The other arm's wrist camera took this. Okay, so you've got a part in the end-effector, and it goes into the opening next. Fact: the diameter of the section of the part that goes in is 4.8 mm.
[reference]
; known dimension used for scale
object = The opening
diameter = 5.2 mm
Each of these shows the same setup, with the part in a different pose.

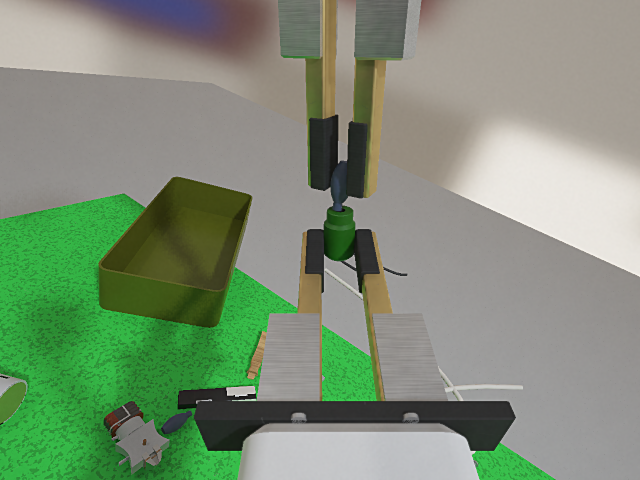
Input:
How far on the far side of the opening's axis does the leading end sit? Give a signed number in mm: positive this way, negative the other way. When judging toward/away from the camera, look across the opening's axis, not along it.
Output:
-1.0
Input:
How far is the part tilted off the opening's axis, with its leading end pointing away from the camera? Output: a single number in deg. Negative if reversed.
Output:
-7
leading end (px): [336, 209]
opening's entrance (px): [340, 210]
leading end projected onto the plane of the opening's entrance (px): [336, 210]

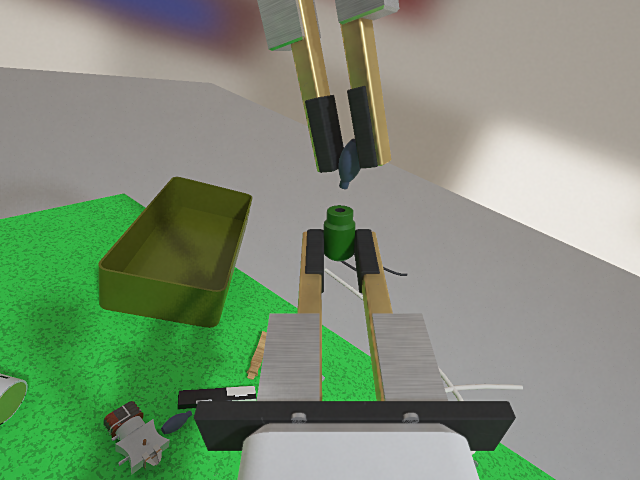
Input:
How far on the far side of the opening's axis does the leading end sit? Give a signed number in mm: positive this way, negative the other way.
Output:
+2.7
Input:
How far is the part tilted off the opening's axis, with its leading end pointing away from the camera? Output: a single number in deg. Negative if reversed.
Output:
+8
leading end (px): [343, 187]
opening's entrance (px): [340, 210]
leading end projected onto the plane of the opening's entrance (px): [342, 208]

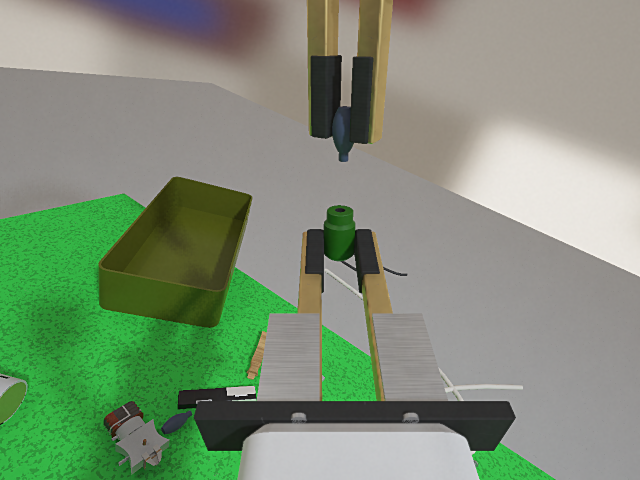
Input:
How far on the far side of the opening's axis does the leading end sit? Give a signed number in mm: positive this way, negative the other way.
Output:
+1.6
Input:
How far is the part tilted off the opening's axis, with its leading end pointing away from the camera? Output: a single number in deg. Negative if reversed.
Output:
+2
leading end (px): [343, 160]
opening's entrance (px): [340, 210]
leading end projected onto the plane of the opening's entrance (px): [341, 208]

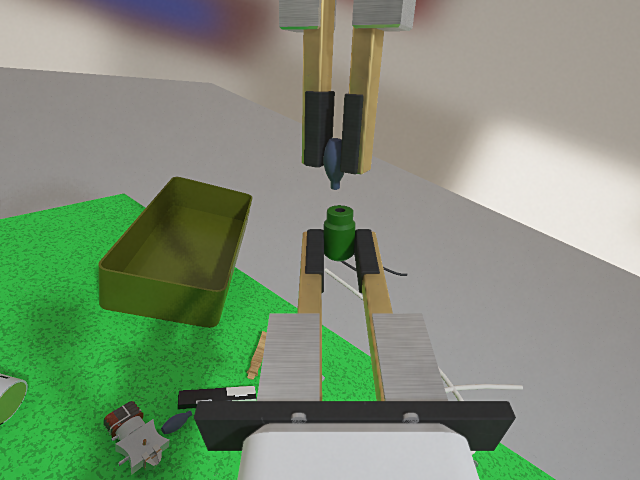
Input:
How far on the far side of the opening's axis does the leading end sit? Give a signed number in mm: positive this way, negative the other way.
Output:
+3.0
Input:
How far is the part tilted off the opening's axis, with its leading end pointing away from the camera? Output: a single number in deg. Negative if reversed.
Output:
+3
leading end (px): [335, 188]
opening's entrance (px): [340, 210]
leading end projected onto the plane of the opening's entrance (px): [334, 207]

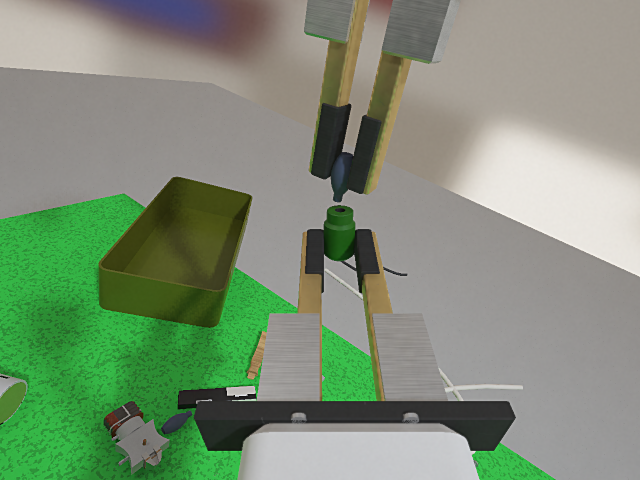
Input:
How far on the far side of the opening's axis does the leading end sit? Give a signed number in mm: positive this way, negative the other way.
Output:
+0.4
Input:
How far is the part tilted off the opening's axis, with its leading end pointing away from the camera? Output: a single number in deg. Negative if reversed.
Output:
+5
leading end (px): [337, 200]
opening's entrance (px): [340, 210]
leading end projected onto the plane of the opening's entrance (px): [336, 209]

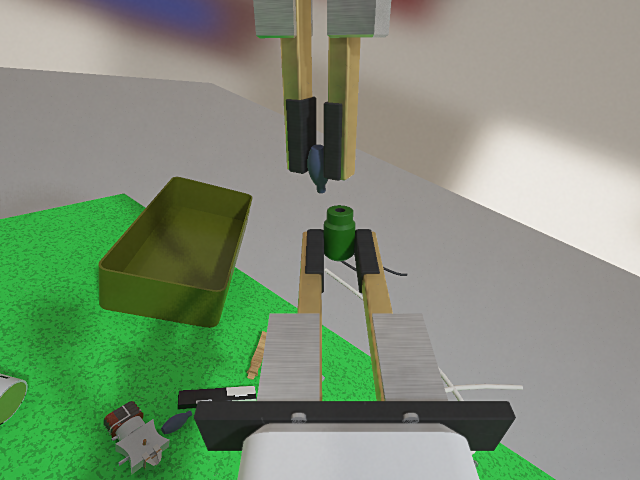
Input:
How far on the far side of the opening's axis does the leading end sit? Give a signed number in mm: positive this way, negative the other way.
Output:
+5.7
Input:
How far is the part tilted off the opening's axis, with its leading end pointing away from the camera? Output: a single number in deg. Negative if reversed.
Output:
+12
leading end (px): [321, 191]
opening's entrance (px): [340, 210]
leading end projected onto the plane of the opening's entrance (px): [321, 205]

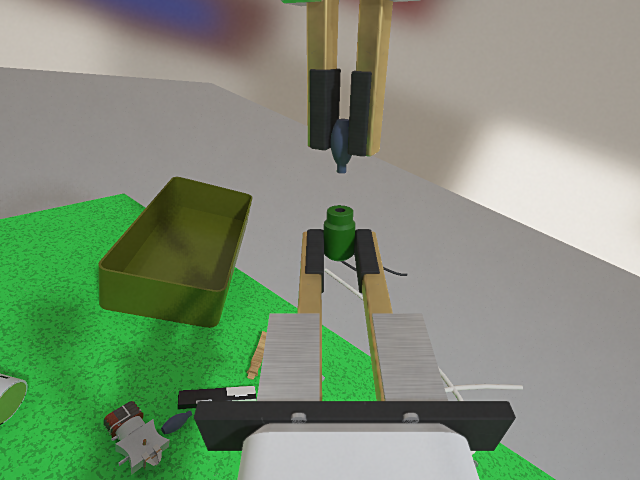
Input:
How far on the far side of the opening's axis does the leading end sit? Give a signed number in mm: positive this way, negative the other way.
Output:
0.0
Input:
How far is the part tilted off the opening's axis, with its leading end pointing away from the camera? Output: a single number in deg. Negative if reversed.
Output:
0
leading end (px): [341, 172]
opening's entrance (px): [340, 210]
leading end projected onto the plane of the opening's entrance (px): [340, 210]

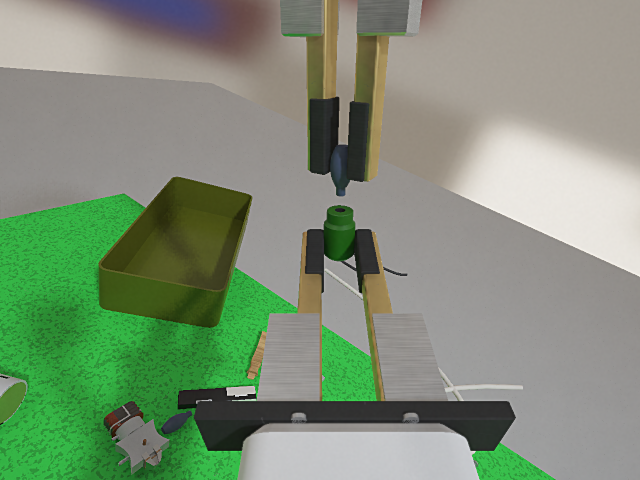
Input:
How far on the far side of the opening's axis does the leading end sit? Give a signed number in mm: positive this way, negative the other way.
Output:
0.0
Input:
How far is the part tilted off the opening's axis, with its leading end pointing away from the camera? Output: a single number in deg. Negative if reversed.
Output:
0
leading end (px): [340, 194]
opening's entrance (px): [340, 210]
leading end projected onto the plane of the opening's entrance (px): [340, 210]
